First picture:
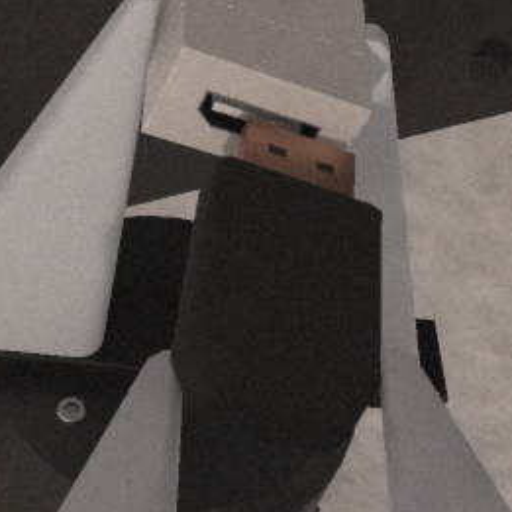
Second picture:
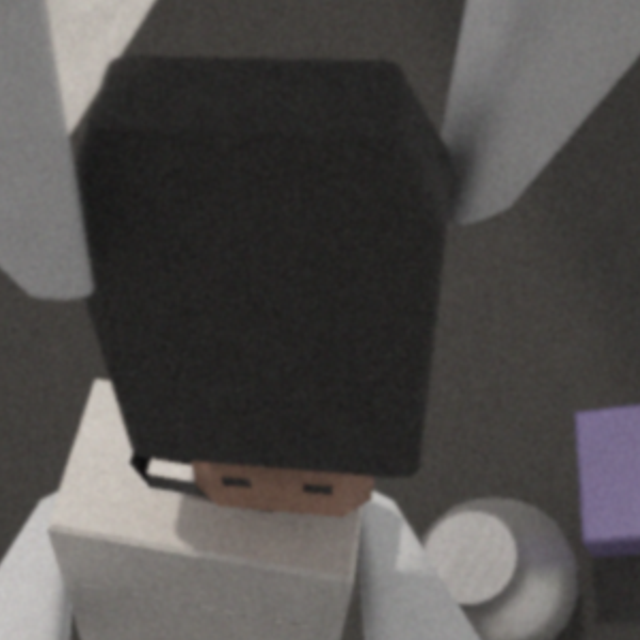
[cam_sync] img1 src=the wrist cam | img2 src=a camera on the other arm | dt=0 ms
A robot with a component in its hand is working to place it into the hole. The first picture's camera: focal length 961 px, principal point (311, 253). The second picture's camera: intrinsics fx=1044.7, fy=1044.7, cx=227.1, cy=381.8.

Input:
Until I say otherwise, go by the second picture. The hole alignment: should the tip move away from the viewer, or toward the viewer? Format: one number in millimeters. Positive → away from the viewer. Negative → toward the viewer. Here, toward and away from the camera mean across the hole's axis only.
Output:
1.7
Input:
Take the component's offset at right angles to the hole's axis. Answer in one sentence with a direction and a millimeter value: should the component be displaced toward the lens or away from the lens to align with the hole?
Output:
It should be displaced 1.7 mm away from the lens.
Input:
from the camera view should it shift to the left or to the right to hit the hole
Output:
to the left
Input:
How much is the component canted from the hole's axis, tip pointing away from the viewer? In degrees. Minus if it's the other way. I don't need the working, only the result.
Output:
-1
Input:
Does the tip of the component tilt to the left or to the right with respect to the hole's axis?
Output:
right
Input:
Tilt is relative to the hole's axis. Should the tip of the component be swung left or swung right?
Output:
It should be swung left.
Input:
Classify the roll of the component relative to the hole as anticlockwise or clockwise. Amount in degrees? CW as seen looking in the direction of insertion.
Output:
2° anticlockwise
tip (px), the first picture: (296, 146)
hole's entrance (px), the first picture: (256, 124)
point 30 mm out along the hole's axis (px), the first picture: (255, 334)
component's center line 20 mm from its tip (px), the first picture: (284, 273)
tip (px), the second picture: (283, 488)
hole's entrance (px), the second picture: (216, 472)
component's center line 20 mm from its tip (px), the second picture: (268, 330)
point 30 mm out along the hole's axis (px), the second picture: (211, 211)
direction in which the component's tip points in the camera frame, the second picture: [0.09, 0.59, 0.81]
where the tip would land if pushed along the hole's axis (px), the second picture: (282, 493)
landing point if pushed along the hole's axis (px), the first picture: (296, 141)
